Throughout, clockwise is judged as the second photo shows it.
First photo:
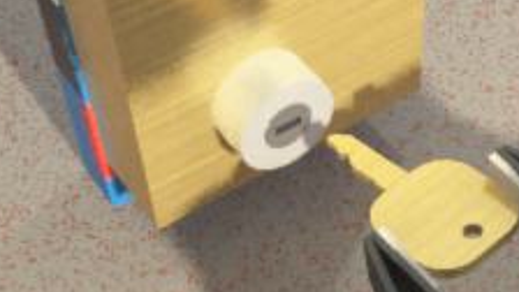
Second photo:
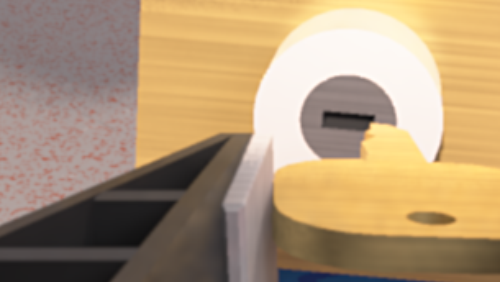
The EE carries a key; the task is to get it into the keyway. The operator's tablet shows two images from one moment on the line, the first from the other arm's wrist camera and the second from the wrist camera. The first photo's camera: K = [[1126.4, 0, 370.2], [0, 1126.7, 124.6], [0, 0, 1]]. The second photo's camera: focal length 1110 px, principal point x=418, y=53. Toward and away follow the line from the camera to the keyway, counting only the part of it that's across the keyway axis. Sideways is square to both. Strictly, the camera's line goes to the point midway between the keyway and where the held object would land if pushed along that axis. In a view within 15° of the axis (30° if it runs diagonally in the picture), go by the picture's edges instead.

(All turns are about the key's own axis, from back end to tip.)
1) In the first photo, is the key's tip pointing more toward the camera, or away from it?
away
